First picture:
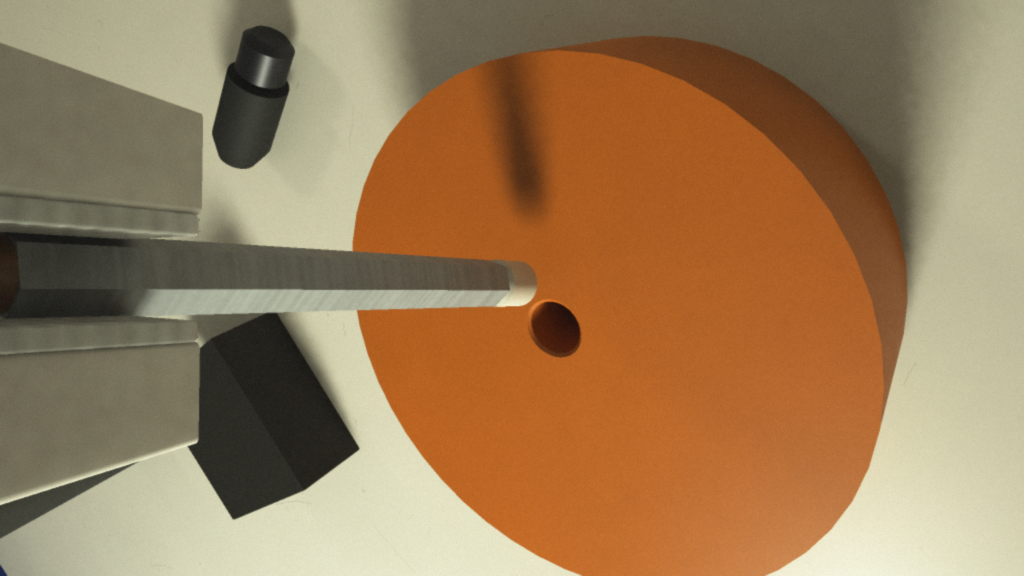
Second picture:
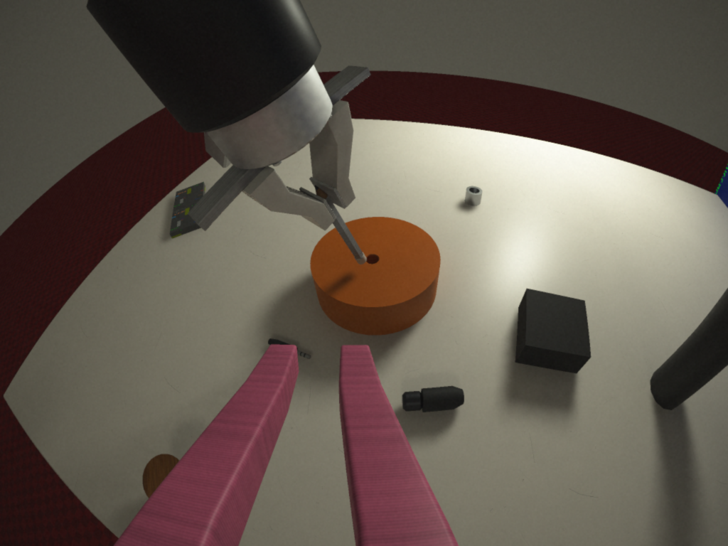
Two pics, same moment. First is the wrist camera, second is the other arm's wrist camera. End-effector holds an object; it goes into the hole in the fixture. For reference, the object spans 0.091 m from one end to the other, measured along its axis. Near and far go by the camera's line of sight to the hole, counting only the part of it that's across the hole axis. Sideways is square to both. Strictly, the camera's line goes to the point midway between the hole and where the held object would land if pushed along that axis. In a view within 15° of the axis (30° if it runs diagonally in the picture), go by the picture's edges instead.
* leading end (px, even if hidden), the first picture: [521, 283]
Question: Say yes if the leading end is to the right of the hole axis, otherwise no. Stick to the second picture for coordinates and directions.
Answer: no
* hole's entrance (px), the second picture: [372, 258]
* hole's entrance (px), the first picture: [553, 328]
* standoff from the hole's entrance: 0.0070 m
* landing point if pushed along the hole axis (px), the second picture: [362, 266]
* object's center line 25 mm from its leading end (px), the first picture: [430, 281]
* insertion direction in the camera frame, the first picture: [0.53, -0.34, 0.77]
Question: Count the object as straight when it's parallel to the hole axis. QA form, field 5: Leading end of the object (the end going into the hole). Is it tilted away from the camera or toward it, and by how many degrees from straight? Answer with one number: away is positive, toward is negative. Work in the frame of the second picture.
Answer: 14°
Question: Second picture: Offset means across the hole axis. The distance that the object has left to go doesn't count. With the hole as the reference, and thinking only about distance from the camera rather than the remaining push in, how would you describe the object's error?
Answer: Closer to the camera than the target
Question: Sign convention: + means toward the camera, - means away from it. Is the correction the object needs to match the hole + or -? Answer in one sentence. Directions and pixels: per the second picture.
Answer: The correction is -.
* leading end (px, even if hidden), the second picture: [362, 260]
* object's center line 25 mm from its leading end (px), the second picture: [351, 244]
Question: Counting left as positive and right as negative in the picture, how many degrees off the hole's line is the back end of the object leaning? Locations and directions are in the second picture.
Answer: 15°
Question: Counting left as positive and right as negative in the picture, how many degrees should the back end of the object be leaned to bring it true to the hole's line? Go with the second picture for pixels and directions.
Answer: -15°
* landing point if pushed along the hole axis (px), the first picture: [540, 270]
